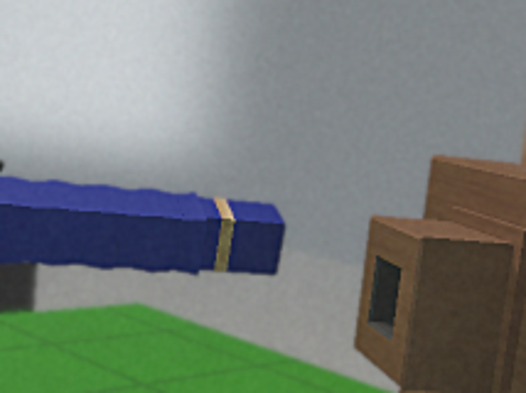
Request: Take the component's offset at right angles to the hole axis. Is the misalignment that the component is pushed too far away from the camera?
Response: Yes
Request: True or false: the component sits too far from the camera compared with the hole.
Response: True
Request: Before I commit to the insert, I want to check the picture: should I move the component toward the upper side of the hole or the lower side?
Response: Move it toward the lower side in the picture.
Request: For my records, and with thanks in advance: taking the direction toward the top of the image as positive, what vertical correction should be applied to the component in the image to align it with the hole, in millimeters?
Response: -6.7 mm
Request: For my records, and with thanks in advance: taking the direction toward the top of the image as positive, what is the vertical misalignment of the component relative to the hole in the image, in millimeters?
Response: +6.7 mm
